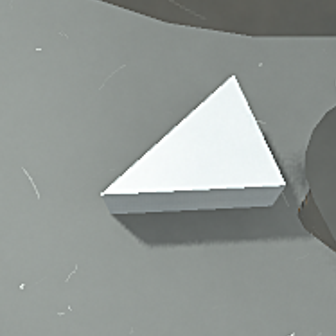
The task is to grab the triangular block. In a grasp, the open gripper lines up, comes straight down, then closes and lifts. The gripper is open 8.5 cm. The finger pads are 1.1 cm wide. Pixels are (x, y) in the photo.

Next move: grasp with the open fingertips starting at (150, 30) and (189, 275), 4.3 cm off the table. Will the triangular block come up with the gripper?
No.
